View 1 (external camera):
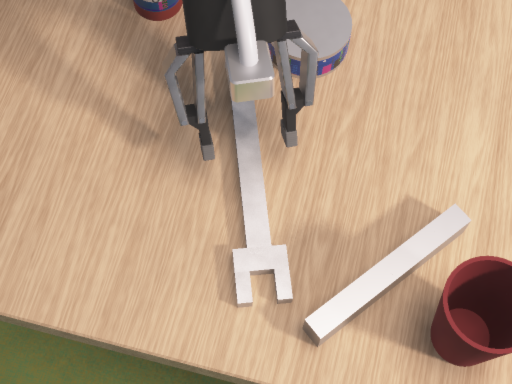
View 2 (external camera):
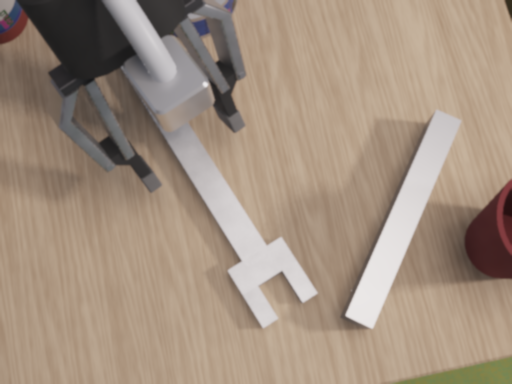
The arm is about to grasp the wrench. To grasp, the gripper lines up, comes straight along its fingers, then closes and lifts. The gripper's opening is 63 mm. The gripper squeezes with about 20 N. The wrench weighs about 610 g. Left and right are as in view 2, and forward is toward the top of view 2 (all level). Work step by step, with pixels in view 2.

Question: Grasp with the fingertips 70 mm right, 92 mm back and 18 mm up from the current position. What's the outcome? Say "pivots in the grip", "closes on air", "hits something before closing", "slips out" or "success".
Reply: Open fingertips: (253, 304) and (328, 247)
Their height above the table: 59 mm
Way in: clear.
Between the pads: nothing. They close 48 mm short of it.
Answer: closes on air
